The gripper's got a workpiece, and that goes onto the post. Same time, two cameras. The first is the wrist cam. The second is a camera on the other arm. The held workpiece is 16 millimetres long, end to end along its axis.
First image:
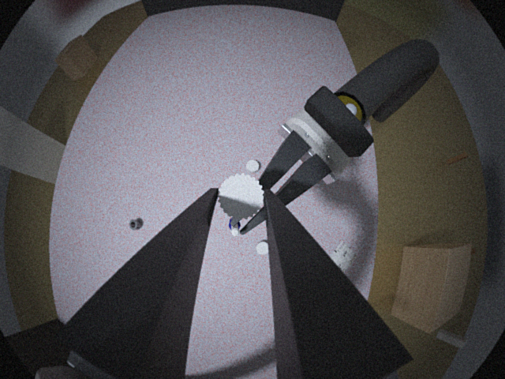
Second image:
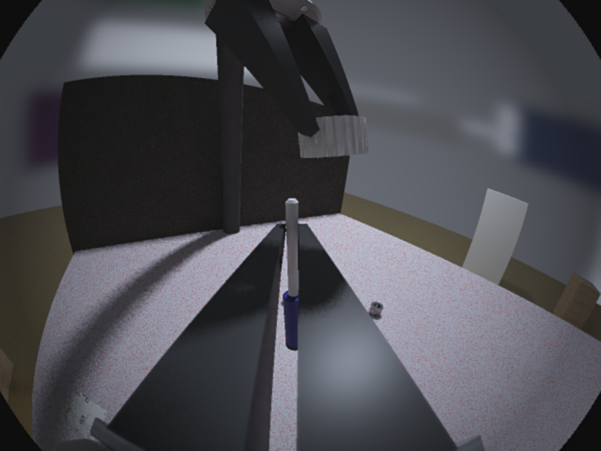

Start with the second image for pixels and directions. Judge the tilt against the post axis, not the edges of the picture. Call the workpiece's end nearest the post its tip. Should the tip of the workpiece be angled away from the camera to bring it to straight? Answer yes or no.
no
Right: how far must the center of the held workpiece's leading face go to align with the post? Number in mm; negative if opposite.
-21.1
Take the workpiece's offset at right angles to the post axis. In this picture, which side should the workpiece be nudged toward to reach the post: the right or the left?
It should be nudged toward the left.
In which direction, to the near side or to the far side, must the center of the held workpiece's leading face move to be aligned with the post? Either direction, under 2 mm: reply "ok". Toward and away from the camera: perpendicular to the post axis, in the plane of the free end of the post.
far side
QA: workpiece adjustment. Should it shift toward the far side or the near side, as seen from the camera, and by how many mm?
Far side, 20.8 mm
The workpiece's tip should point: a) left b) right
a
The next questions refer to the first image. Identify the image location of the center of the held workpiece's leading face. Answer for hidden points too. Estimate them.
x=238, y=196
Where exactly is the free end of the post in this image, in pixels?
x=235, y=232
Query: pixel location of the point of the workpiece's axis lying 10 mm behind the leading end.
x=240, y=196
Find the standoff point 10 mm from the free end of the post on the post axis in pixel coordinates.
x=236, y=234
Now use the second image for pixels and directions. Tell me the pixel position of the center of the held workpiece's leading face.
x=334, y=154
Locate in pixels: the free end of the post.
x=291, y=199
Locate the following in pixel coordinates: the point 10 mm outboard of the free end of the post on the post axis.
x=291, y=181
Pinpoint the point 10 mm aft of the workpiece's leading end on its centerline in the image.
x=332, y=132
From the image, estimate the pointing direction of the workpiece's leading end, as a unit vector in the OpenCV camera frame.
[0.11, 0.92, 0.37]
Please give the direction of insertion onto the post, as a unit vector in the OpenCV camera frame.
[0.00, 0.94, 0.34]
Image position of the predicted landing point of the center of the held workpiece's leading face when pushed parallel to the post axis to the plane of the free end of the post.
x=332, y=209
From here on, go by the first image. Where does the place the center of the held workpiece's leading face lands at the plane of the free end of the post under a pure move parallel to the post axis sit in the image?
x=237, y=198
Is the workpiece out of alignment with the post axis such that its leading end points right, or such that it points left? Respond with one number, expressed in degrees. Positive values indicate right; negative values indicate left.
-6.1
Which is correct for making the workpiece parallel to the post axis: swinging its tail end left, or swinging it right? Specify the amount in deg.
6.1° left
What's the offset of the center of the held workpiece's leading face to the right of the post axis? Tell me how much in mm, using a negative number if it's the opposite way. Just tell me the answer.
1.3
